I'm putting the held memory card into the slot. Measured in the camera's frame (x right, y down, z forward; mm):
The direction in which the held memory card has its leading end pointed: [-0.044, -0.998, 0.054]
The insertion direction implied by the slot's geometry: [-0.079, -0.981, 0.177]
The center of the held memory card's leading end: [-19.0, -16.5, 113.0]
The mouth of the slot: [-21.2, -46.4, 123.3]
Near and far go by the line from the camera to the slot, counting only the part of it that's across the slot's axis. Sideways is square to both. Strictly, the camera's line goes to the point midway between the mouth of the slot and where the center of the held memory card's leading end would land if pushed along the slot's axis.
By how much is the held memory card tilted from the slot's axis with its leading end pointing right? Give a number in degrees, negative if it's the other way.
1
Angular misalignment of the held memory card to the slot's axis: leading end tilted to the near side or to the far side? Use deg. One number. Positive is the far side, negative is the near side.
-7
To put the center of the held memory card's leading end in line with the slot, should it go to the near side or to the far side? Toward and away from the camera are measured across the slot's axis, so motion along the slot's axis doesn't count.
far side
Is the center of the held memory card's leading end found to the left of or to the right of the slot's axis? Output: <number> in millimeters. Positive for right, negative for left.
-1.0
